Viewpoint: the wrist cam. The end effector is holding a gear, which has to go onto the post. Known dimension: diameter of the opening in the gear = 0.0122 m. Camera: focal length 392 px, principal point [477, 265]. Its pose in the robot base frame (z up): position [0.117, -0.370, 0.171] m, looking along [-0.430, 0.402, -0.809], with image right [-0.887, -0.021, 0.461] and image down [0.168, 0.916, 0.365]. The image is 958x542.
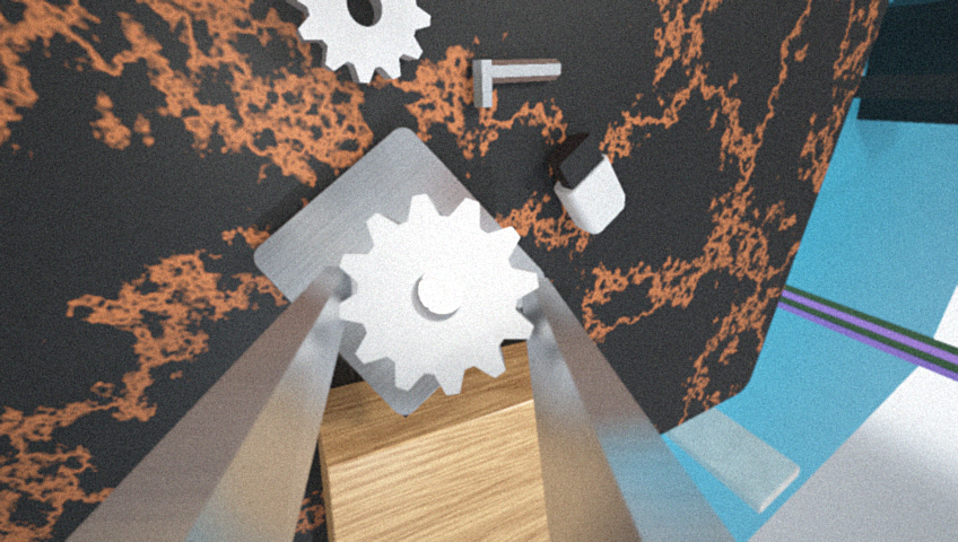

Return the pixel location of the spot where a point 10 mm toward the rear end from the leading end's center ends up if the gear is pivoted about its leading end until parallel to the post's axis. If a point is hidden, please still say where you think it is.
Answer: [442, 290]

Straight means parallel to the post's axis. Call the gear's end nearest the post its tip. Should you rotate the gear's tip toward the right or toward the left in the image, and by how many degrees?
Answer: Toward the left, 7.0°

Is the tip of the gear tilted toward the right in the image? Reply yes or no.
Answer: yes

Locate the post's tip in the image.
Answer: [430, 292]

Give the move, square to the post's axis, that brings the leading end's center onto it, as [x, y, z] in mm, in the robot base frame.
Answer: [3.6, 0.8, -1.0]

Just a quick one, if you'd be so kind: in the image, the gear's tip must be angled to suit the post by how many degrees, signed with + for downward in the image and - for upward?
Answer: +6.4°

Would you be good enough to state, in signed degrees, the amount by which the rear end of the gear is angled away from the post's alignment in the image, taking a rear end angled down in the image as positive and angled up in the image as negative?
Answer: +6.4°

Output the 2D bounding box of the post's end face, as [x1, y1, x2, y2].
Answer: [416, 279, 443, 306]

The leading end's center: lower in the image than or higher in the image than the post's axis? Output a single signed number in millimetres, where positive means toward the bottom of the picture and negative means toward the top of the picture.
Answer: -1.0

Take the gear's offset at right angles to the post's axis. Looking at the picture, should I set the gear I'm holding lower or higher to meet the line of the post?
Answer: lower

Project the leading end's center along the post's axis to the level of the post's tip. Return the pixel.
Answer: [441, 289]

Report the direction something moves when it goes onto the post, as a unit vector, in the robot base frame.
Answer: [-0.33, 0.45, -0.83]

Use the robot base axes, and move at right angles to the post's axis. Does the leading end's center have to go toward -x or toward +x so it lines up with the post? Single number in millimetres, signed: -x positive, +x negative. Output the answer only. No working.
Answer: -3.6

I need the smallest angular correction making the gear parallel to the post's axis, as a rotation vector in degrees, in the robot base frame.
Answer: [5, -6, -5]
